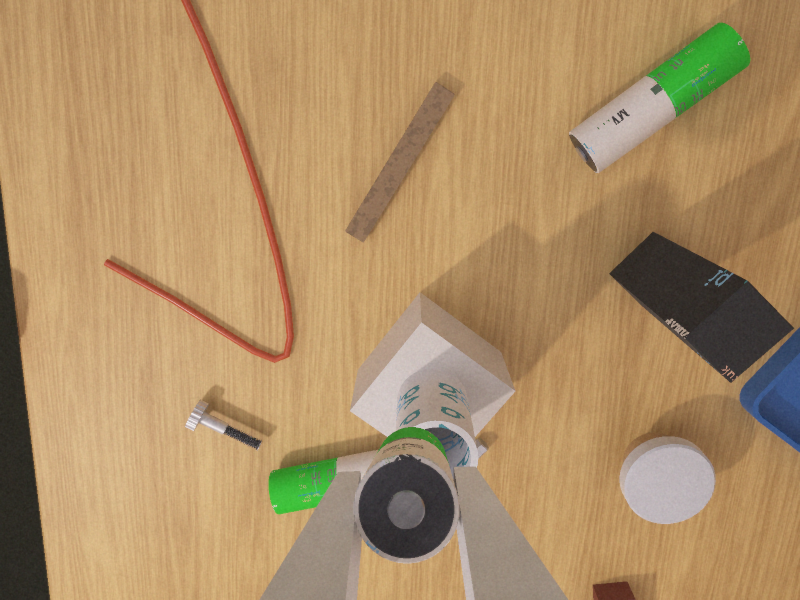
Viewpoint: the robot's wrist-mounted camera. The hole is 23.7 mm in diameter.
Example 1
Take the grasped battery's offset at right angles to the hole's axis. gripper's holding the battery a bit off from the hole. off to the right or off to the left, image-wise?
to the left
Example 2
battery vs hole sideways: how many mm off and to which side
8 mm, left
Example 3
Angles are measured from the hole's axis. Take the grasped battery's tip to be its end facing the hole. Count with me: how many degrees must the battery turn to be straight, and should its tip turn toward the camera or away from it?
23 degrees, toward the camera.
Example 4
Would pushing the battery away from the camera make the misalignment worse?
No
